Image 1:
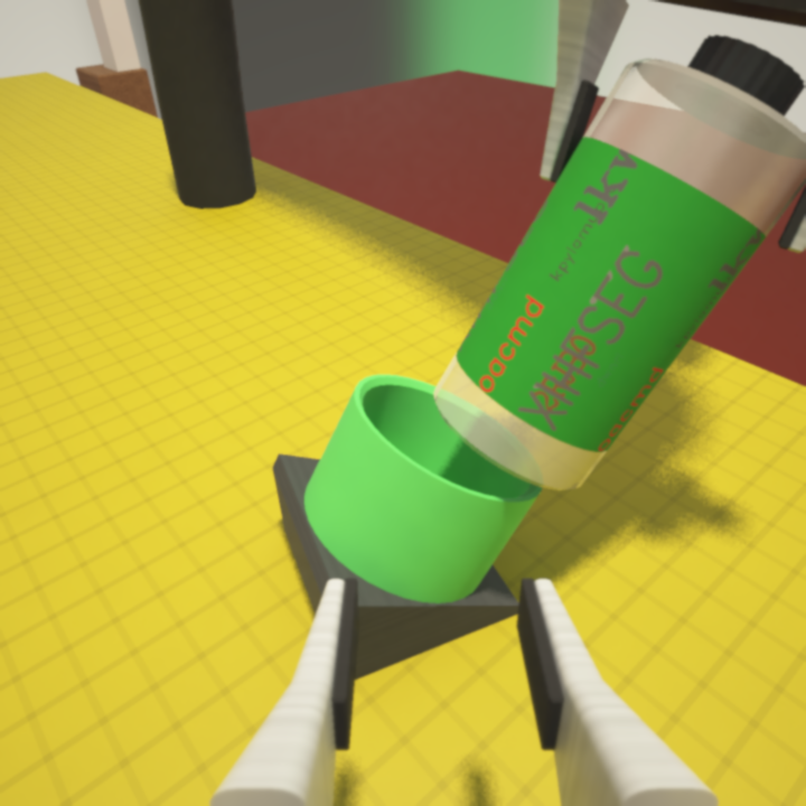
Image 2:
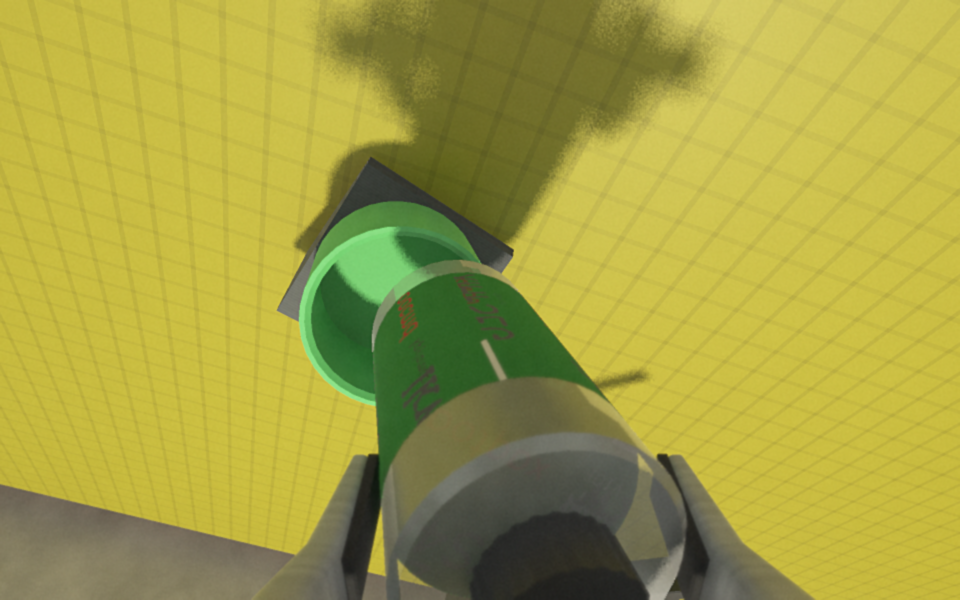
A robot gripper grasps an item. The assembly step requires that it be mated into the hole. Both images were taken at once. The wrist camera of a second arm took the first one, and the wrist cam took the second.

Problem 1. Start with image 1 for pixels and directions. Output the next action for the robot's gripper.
Move the item 16.4 mm left and 4.5 mm away from the camera. Then guide it straight in.
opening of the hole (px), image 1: [450, 432]
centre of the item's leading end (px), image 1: [506, 437]
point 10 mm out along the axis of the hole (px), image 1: [464, 407]
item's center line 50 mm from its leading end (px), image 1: [595, 302]
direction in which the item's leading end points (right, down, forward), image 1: [-0.46, 0.81, 0.37]
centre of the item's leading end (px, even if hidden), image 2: [452, 334]
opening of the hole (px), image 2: [401, 322]
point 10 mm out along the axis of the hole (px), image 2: [403, 334]
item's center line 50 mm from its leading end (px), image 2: [481, 407]
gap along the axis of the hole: 10.2 mm
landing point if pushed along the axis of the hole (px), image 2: [448, 323]
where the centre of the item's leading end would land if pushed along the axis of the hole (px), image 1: [490, 462]

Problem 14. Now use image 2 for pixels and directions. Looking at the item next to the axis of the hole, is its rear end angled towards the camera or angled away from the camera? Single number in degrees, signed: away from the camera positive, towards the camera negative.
-1

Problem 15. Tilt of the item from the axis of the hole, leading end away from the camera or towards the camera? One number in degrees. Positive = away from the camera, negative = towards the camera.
+1
